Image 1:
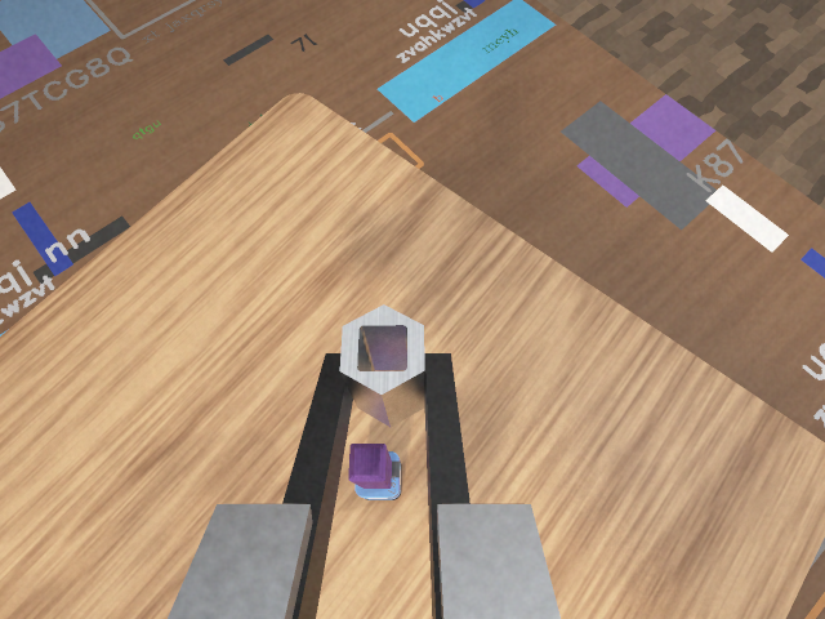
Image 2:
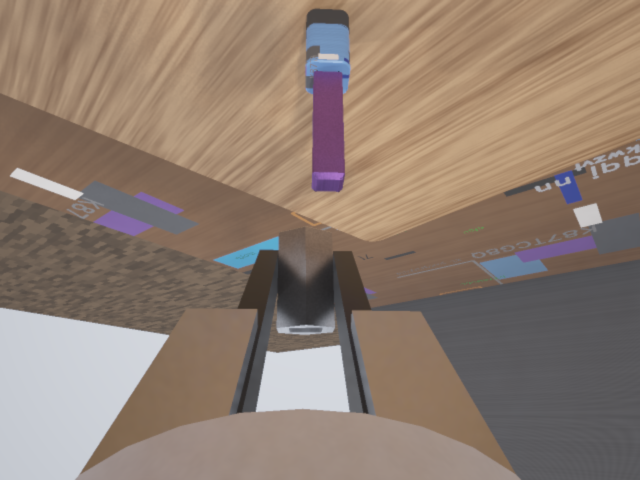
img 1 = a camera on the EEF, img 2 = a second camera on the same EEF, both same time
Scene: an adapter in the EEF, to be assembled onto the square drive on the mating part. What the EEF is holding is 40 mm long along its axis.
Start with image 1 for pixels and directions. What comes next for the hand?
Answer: Tilt the adapter's rear end 2.9° down in the image, pivoting on its leading end. Shift the adapter 8.5 mm left and 22.3 mm down in the image. Then push it straight on.
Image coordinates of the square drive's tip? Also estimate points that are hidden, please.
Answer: x=367, y=461
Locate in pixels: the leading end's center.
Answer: x=391, y=389
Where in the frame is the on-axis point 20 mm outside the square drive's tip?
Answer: x=361, y=455
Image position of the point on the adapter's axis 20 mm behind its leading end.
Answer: x=387, y=370
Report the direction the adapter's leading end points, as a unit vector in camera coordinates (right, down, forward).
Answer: [0.02, 0.42, 0.91]
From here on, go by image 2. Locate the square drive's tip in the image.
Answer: x=327, y=185
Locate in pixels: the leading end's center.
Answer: x=305, y=237
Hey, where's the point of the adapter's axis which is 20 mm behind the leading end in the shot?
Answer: x=305, y=282
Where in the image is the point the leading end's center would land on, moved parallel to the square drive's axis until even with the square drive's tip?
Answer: x=305, y=211
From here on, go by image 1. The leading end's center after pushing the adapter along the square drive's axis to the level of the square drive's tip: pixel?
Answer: x=392, y=397
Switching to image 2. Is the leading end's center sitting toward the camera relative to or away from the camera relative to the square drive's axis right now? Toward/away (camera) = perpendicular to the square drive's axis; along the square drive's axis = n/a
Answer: Away
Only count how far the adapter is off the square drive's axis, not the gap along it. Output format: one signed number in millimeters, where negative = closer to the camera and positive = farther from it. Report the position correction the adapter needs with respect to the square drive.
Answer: -22.0
